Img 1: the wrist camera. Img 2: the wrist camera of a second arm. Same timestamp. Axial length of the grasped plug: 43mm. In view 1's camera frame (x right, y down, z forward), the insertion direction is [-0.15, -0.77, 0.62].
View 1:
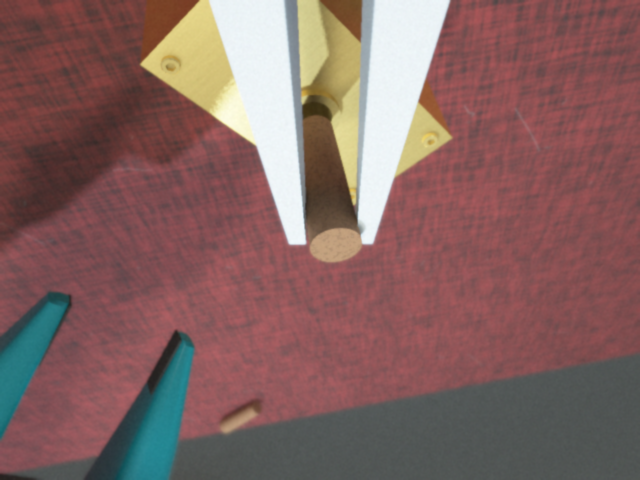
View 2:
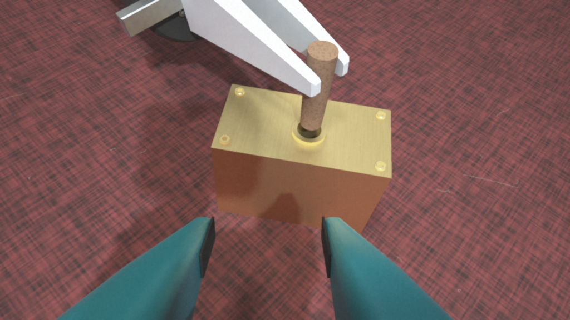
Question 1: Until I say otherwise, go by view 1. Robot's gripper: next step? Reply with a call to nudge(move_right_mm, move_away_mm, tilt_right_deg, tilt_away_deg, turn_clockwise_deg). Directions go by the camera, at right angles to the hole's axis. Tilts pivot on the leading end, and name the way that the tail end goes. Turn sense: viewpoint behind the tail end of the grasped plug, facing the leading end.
nudge(-0.1, 0.0, 1, 1, 0)
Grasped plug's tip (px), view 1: [314, 130]
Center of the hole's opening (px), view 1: [311, 119]
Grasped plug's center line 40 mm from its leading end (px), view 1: [334, 235]
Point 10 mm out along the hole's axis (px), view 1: [316, 141]
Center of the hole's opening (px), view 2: [309, 129]
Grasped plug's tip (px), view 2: [310, 122]
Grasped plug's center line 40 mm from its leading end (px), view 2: [322, 56]
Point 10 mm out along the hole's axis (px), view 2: [312, 115]
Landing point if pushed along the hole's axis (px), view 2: [309, 128]
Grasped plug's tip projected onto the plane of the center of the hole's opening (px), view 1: [312, 119]
